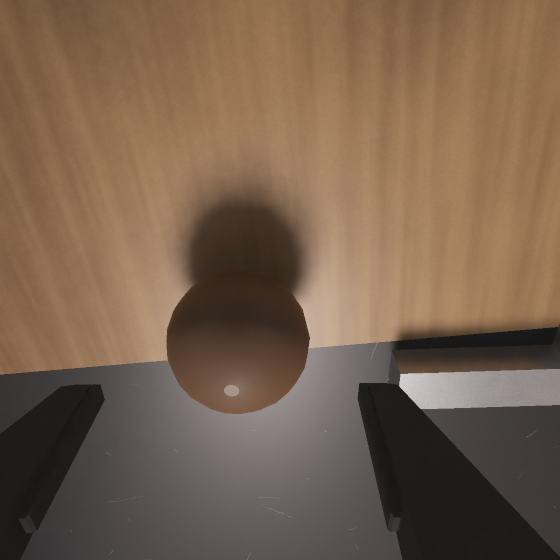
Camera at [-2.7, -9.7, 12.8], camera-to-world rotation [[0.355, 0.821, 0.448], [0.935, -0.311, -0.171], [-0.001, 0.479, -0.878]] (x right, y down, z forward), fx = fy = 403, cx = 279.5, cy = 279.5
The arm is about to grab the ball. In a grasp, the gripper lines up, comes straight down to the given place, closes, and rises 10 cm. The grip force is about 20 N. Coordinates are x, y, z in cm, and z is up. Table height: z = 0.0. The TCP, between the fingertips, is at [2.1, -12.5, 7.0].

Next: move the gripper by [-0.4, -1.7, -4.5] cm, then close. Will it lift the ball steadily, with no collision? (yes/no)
no

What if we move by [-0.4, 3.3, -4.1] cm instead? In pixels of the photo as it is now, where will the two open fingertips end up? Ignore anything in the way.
[261, 235] and [448, 234]

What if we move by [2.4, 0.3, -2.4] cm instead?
[195, 387] and [376, 386]

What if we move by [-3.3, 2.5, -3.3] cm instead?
[174, 144] and [401, 142]
